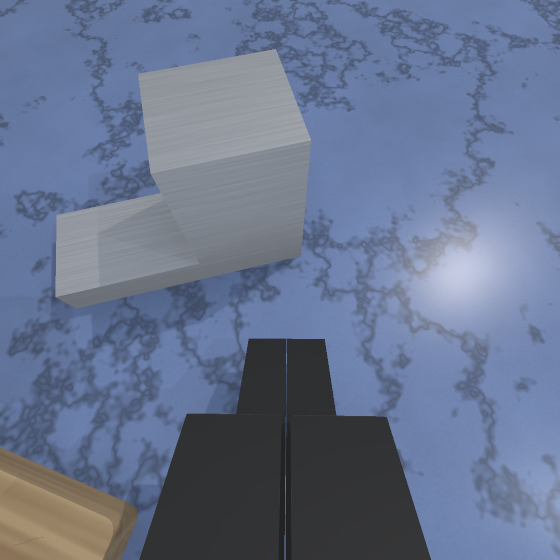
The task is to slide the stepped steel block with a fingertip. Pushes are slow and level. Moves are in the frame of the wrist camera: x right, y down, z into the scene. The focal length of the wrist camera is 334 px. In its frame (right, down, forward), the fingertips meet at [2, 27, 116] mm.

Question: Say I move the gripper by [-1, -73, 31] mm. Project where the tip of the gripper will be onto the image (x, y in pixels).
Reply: [283, 176]

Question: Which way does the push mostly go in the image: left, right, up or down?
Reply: up

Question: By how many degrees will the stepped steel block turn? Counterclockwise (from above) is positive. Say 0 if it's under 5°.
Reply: 41

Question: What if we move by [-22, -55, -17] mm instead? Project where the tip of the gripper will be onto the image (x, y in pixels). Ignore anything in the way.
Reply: [213, 186]
